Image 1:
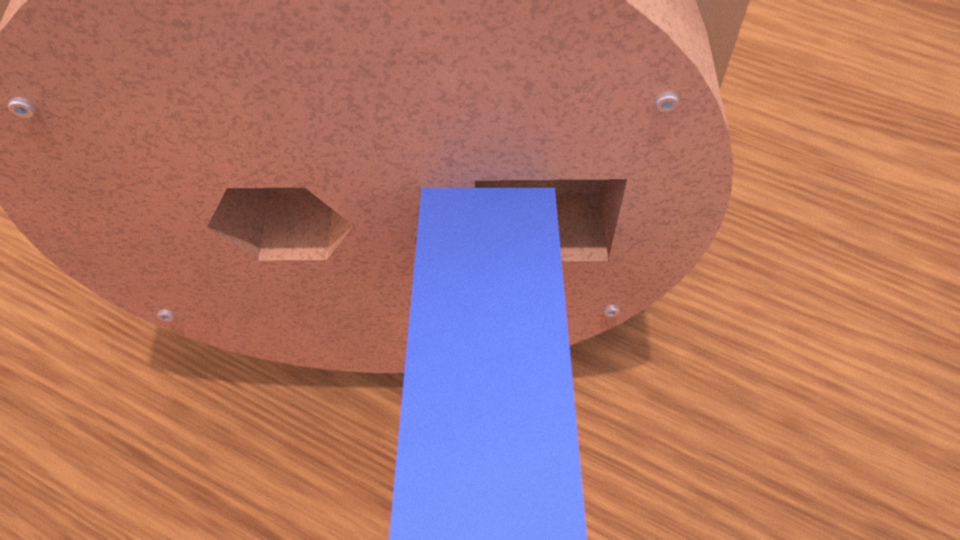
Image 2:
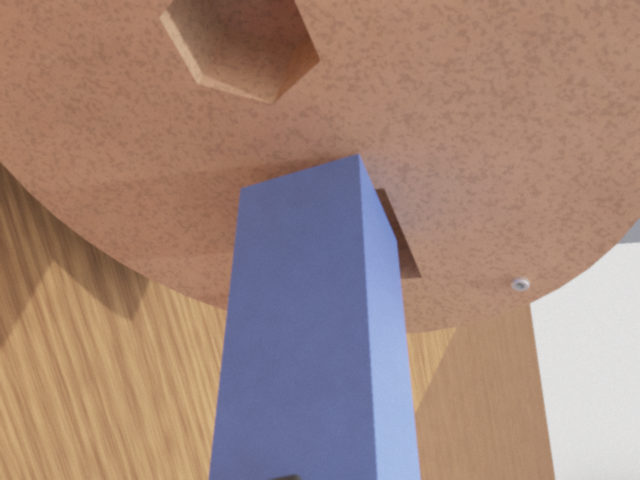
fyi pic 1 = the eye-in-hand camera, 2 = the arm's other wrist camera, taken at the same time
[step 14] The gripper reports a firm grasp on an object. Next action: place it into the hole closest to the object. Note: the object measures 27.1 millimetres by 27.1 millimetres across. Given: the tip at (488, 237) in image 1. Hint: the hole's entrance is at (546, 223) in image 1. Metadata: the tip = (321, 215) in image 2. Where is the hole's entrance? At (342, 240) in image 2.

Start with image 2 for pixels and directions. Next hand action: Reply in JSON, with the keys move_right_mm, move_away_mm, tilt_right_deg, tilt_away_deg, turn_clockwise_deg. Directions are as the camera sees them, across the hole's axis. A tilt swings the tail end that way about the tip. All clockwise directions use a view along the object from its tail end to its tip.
{"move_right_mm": 6.4, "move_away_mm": 11.0, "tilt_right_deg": -11, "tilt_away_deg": 8, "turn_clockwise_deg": 0}
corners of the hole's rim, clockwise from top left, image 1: (474, 180), (627, 179), (608, 260), (476, 262)
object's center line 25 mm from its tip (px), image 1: (488, 324)
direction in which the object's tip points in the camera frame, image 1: [0.00, -0.70, 0.72]
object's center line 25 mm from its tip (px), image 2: (321, 299)
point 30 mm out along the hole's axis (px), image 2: (314, 345)
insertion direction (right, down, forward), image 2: [0.22, -0.75, 0.63]
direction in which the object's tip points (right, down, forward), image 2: [0.00, -0.70, 0.72]
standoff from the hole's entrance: 4 mm
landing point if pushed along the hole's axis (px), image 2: (324, 204)
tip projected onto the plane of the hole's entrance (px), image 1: (488, 223)
